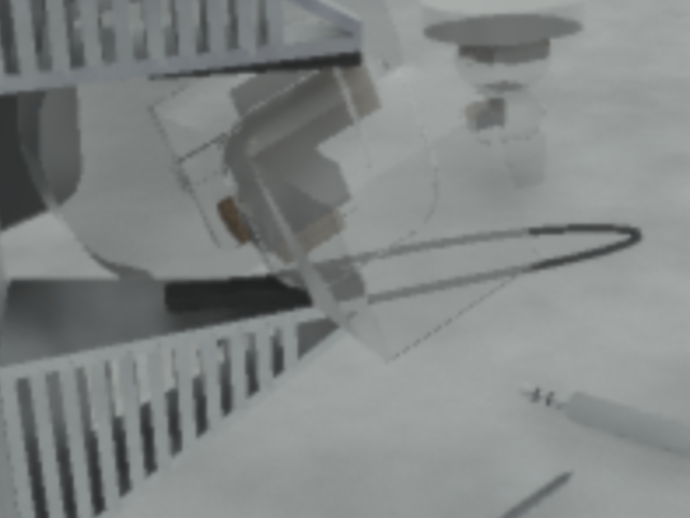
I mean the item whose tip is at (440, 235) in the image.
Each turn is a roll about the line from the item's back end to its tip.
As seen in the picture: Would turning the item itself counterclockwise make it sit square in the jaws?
No
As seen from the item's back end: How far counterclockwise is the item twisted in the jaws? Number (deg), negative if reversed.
-21
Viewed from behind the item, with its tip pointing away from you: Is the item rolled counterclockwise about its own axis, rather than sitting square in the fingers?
No
